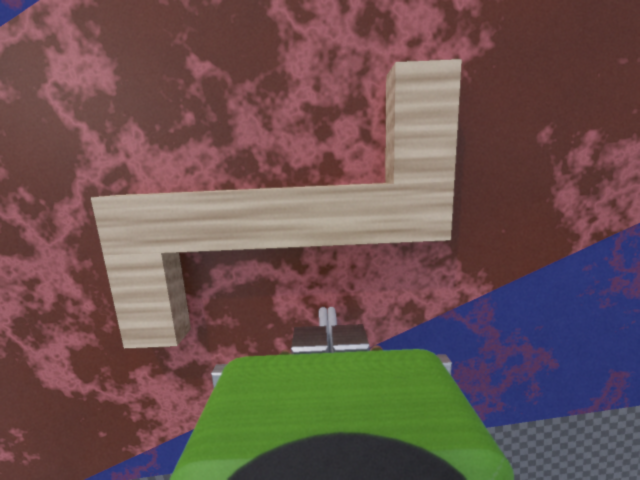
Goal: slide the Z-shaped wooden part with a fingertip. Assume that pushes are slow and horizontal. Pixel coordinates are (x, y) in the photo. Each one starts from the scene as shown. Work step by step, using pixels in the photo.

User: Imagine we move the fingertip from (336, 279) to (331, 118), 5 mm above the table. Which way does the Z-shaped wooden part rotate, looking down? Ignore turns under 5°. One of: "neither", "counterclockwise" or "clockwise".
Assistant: Center of mass: (277, 216)
Looking along the push, its line passes 29 mm right of the center of mass.
Pushing on the right turns it counterclockwise.
Answer: counterclockwise

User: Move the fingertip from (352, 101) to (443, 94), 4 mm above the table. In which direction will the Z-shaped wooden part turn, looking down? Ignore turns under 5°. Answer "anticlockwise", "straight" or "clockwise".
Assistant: Center of mass: (277, 216)
Looking along the push, its line passes 51 mm left of the center of mass.
Pushing on the left turns it clockwise.
Answer: clockwise

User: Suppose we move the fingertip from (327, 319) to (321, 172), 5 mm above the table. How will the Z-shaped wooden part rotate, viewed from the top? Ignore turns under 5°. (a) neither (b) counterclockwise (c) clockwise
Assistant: Center of mass: (277, 216)
Looking along the push, its line passes 23 mm right of the center of mass.
Pushing on the right turns it counterclockwise.
Answer: b

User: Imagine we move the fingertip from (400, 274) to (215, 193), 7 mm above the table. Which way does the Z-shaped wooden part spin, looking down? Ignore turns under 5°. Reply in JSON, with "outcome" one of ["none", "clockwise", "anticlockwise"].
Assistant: Center of mass: (277, 216)
Looking along the push, its line passes 2 mm left of the center of mass.
That leaves almost no lever to turn it.
Answer: {"outcome": "none"}

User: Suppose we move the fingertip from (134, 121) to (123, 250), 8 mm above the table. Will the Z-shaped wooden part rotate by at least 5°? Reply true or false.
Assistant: Center of mass: (277, 216)
Looking along the push, its line passes 72 mm right of the center of mass.
Pushing on the right turns it counterclockwise.
Answer: true

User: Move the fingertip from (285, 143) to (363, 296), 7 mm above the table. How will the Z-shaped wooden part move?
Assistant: Center of mass: (277, 216)
Looking along the push, its line passes 20 mm left of the center of mass.
Pushing on the left turns it clockwise.
Answer: It slides, and turns clockwise by about 30° (seen from above).
